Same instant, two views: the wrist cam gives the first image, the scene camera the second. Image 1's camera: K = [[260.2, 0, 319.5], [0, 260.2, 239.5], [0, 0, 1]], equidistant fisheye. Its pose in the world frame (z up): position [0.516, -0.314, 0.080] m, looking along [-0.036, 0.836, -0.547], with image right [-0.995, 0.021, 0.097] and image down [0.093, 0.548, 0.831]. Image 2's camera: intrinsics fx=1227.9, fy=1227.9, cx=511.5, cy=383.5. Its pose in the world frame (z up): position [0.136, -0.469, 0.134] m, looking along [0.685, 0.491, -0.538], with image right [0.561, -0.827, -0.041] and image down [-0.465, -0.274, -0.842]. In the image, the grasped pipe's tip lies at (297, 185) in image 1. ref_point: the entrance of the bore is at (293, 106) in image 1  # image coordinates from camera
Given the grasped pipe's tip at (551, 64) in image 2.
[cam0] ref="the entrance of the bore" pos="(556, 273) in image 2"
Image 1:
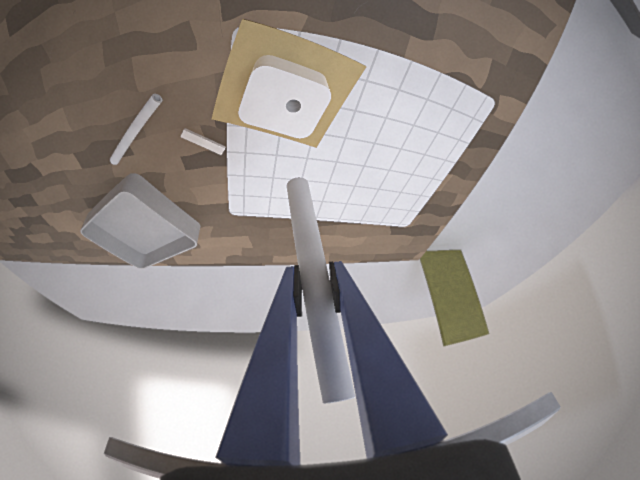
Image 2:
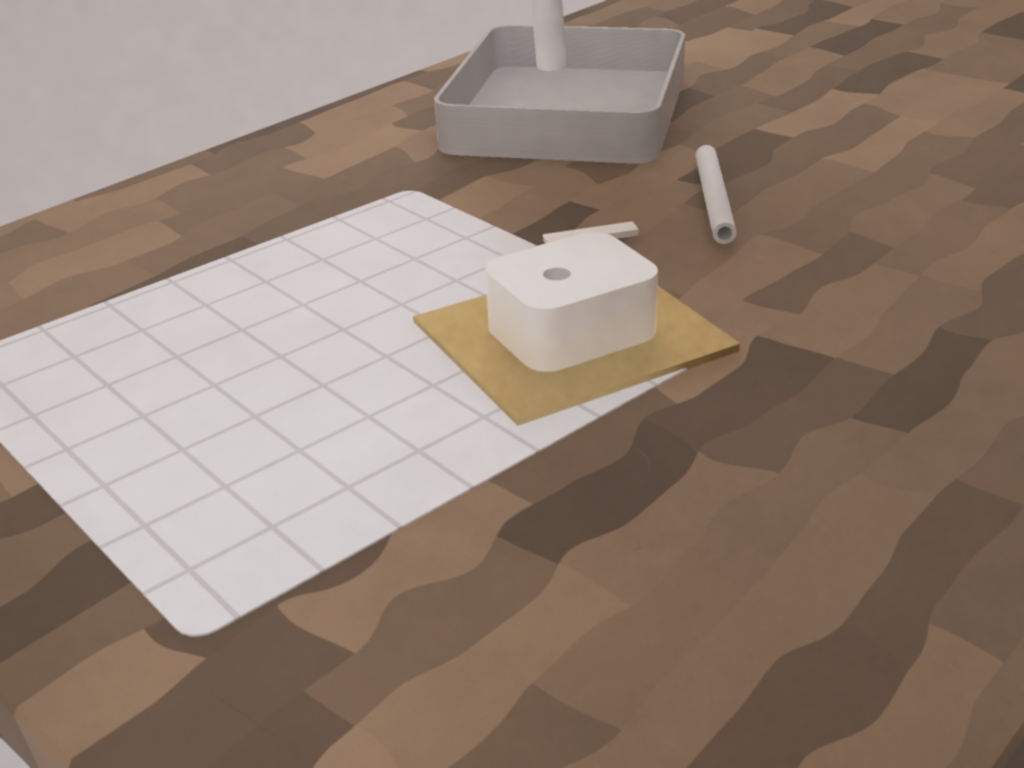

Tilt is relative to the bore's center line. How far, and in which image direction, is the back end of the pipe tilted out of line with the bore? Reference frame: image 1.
5° to the right
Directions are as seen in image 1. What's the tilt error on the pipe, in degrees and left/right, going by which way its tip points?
5° left
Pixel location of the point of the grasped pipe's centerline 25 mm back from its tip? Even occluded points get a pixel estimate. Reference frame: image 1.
(304, 223)
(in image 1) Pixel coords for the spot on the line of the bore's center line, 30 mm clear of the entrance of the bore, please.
(294, 125)
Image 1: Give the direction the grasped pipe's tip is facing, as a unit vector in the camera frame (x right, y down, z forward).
[-0.18, -0.83, 0.53]
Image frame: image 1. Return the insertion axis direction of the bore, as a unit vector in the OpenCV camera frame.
[-0.10, -0.83, 0.55]
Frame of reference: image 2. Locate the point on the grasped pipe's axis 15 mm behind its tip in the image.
(548, 26)
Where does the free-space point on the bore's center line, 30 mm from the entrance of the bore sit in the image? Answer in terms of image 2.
(555, 208)
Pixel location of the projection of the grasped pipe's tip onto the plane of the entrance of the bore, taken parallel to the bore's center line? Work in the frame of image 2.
(556, 274)
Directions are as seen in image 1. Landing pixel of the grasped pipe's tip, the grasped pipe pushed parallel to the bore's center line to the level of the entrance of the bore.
(293, 106)
